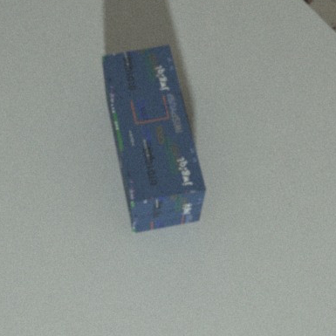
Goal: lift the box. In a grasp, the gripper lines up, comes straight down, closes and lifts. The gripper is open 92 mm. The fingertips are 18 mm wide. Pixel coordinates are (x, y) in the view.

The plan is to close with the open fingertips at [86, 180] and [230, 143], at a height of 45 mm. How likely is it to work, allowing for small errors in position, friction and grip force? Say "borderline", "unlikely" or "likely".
likely
